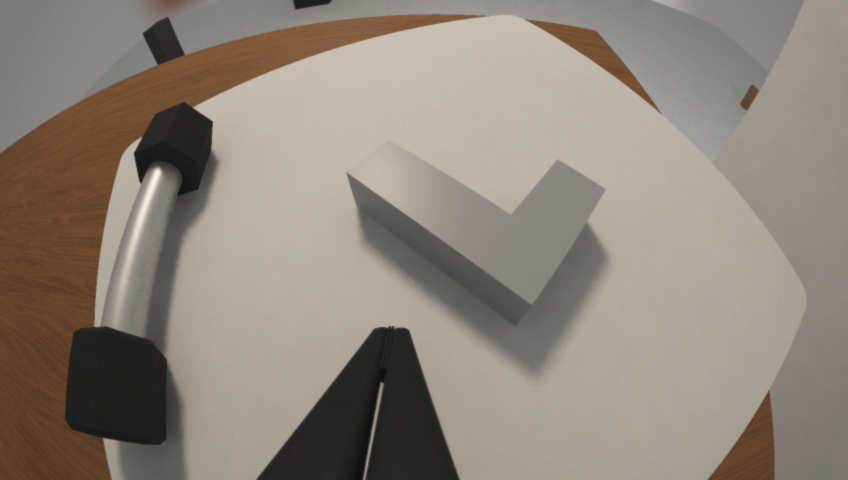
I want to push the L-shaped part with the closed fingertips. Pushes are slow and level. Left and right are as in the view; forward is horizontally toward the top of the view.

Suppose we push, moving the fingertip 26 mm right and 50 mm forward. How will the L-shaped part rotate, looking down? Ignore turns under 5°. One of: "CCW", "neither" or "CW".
CW

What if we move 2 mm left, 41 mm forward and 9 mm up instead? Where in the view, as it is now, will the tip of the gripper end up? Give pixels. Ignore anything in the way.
(388, 222)

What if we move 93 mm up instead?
(306, 104)
